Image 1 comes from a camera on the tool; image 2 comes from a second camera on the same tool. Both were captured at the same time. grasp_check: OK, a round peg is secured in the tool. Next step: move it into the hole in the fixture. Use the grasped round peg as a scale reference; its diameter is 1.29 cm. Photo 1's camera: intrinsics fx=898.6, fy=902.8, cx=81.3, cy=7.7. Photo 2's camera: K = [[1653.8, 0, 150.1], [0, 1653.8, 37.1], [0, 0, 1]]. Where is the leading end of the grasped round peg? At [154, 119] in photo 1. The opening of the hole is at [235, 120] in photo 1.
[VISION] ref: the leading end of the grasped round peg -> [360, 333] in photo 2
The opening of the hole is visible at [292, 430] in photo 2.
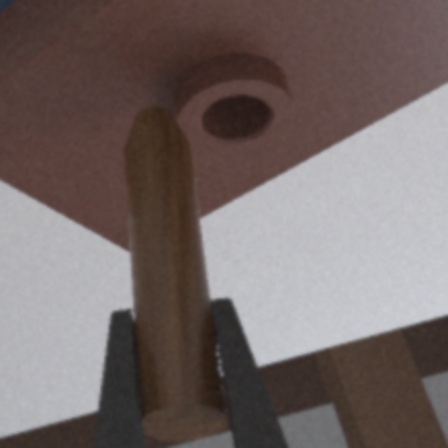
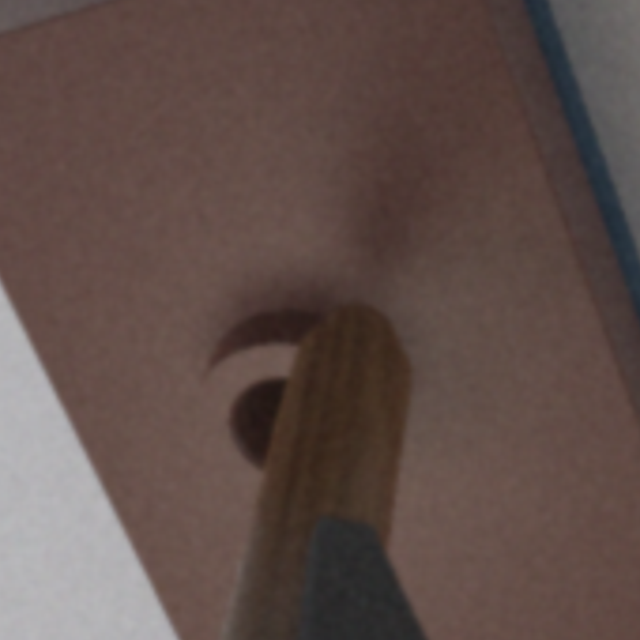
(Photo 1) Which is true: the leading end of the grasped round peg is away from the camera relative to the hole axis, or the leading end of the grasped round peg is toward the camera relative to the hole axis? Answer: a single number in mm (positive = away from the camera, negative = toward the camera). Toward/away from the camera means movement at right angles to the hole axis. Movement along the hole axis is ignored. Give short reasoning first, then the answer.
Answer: Photo 1: leading end at [154, 119], hole at [235, 120]
Photo 2: leading end at [360, 333], hole at [292, 430]
Let g be the gap along the axis, d the offset away from photo 1's camera, and s the offset to the right in photo 1
s ≈ -16.0 mm
In photo 1 it looks -3.3 mm out along the axis: 0.78 g + 0.63 d + 0.03 s = -3.3
In photo 2 it looks 4.4 mm across the axis (right is positive): -1.0 d + 0.02 s = 4.4
Solving: g = 0.2 mm, d = -4.7 mm
Answer: -4.7
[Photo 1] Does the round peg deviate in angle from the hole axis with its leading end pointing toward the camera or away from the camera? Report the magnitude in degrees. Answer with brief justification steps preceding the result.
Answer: Leading end at [154, 119]
50 mm back along its center line: [177, 362]
If it were straight, that would be at [186, 363]
The difference has a component of 2.6 px toward the camera
At about 2.97 px/mm, that's 2.6 / 2.97 = 0.9 mm
Its back end leans asin(0.9 / 50) = 1° that way, so its leading end points away from the camera
Answer: Away, 1°
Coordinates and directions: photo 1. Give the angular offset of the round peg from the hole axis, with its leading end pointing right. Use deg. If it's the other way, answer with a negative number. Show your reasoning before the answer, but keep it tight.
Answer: Leading end at [154, 119]
50 mm back along its center line: [177, 362]
If it were straight, that would be at [186, 363]
The difference has a component of 8.5 px left
At about 6.34 px/mm, that's 8.5 / 6.34 = 1.3 mm
Its back end leans asin(1.3 / 50) = 1° that way, so its leading end points right
Answer: 1
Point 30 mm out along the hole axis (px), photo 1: [265, 251]
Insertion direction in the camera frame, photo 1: [-0.04, -0.68, 0.73]
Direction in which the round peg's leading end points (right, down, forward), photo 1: [-0.02, -0.67, 0.74]
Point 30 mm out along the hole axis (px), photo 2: [241, 614]
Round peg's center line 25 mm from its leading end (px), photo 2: [331, 473]
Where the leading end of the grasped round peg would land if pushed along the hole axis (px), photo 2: [360, 331]
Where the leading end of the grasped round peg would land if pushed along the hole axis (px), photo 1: [153, 118]
